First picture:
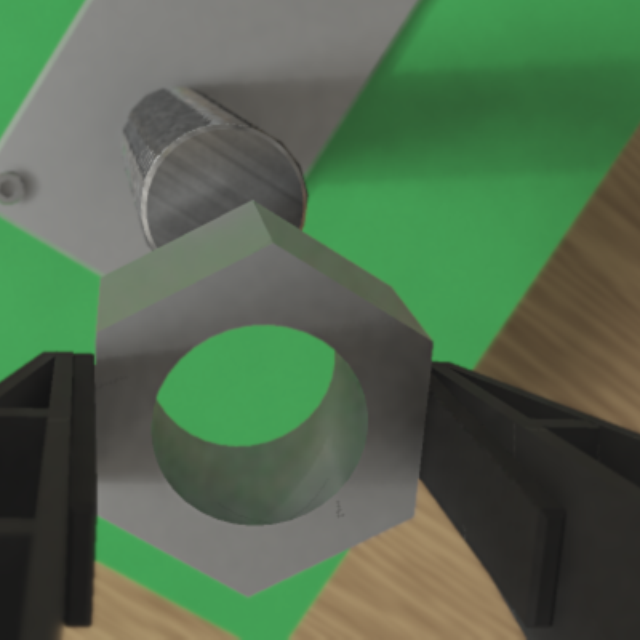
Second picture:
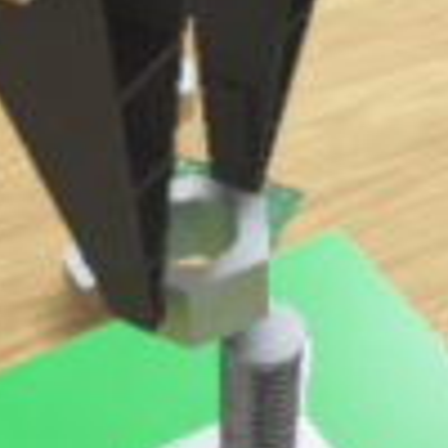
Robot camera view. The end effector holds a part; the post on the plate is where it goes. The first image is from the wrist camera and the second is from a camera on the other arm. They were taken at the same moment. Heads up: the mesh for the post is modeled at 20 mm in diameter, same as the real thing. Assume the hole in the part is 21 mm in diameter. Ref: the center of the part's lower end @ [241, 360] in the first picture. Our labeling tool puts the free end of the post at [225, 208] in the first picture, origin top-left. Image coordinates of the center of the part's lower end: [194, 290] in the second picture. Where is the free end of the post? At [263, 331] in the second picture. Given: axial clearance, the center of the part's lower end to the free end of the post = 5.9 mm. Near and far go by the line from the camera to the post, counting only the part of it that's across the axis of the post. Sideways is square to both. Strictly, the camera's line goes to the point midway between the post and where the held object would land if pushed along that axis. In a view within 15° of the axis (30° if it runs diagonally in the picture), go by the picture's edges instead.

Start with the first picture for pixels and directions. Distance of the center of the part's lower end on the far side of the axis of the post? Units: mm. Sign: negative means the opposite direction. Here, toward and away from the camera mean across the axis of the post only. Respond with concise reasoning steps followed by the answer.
The first picture: leading end at [241, 360], post at [225, 208]
The second picture: leading end at [194, 290], post at [263, 331]
Let g be the gap along the axis, d the offset away from the first picture's camera, and s the offset to the right in the first picture
s ≈ -6.7 mm
In the first picture it looks 14.8 mm out along the axis: 0.22 g + 0.97 d + 0.12 s = 14.8
In the second picture it looks 8.2 mm out along the axis: 0.66 g - 0.05 d - 0.75 s = 8.2
Solving: g = 5.9 mm, d = 14.7 mm
Answer: 14.7
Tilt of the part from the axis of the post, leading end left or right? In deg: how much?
Right, 4 deg
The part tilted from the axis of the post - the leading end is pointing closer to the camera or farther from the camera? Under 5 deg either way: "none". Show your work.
Leading end at [241, 360]
10 mm back along its center line: [251, 397]
If it were straight, that would be at [255, 391]
The difference has a component of 4.0 px farther from the camera
At about 9.21 px/mm, that's 4.0 / 9.21 = 0.4 mm
Its back end leans asin(0.4 / 10) = 2° that way, so its leading end points closer to the camera
Answer: none
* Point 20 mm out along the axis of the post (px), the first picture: [251, 244]
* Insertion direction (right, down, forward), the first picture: [-0.09, -0.17, 0.98]
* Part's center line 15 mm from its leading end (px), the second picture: [190, 237]
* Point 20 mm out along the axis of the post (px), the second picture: [266, 266]
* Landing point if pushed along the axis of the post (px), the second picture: [195, 309]
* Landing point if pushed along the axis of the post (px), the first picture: [234, 344]
